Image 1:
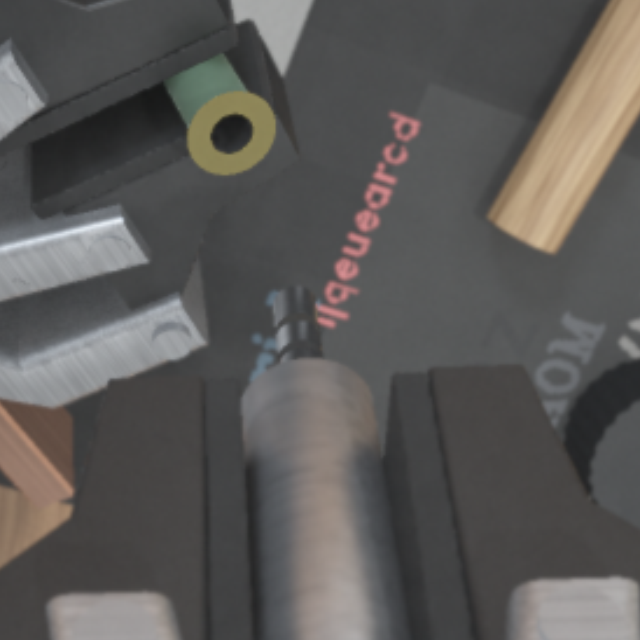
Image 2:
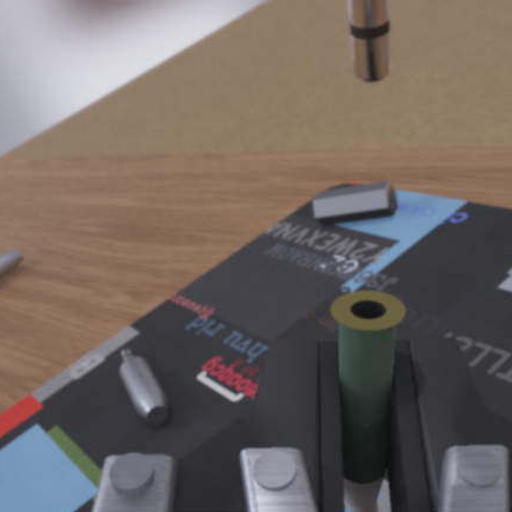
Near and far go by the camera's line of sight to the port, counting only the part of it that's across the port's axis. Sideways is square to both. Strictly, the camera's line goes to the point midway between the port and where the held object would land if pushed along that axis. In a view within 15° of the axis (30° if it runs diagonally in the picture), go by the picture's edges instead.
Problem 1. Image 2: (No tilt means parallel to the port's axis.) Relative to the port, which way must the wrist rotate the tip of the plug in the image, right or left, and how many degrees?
Left, 5 degrees
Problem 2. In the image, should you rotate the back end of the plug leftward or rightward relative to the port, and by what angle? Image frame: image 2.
Rightward, 5°
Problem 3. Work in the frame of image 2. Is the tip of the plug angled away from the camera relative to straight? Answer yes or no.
yes
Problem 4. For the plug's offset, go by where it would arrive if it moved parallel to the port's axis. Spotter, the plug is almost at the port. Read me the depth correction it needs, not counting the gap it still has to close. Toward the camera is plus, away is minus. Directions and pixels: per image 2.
-2.5 mm
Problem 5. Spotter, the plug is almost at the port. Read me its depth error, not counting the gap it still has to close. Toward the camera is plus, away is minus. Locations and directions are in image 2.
+2.5 mm
